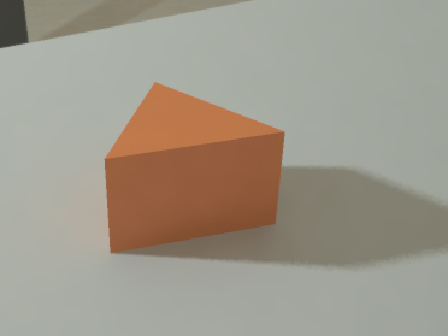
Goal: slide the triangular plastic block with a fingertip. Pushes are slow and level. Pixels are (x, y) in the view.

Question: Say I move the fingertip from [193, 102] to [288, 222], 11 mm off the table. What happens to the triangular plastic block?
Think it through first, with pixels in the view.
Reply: In the view, it goes mostly down.
The center of mass is at [180, 167]. Projected to the push's height, it's at [180, 180].
The push's line passes right of the center of mass.
Pushing down, right of the center of mass, turns it clockwise.
Answer: It slides, and turns clockwise by about 20° (seen from above).
